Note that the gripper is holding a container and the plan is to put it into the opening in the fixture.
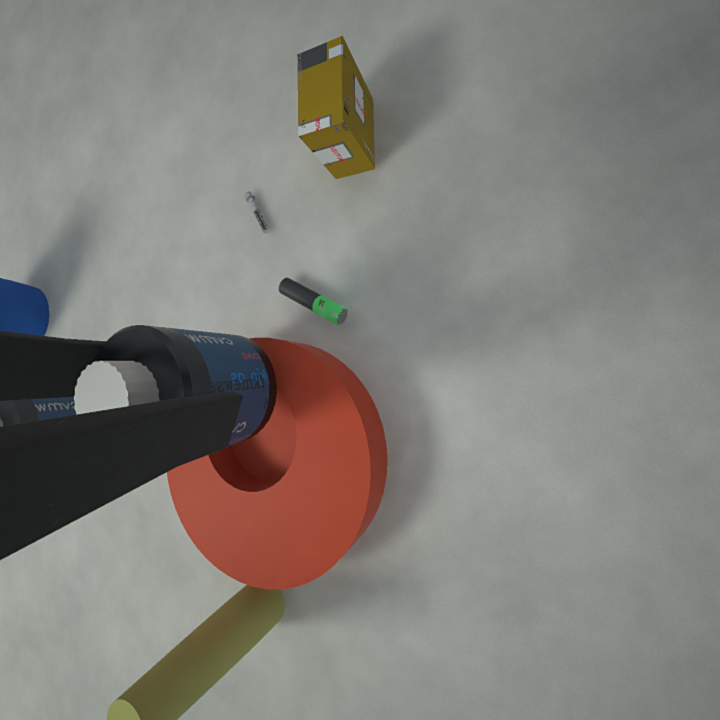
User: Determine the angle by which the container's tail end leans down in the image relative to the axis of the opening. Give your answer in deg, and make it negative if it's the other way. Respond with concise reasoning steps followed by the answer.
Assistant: Leading end at (233, 387)
50 mm back along its center line: (150, 396)
If it were straight, that would be at (147, 391)
The difference has a component of 5.3 px down in the image
At about 2.46 px/mm, that's 5.3 / 2.46 = 2.2 mm
Its tail end leans asin(2.2 / 50) = 3° that way, so its leading end points up in the image
=> 3
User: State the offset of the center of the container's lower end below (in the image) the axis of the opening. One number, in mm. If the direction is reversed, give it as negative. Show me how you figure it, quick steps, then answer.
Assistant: Leading end at (233, 387), opening at (247, 434)
Gap along the axis ≈ 7.1 mm
Pushed straight in, it lands at (242, 387)
Its miss has a component of 46.9 px up in the image
Scale that way ≈ 1.83 px/mm
Offset = 46.9 / 1.83 = 25.6 mm
=> -25.6
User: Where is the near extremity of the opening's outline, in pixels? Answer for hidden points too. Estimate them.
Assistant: (296, 429)
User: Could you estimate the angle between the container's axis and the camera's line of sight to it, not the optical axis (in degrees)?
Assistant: 40 degrees
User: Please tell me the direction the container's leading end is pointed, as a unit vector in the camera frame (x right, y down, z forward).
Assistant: [0.35, 0.00, 0.94]
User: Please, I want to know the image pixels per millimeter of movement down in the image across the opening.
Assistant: 1.9
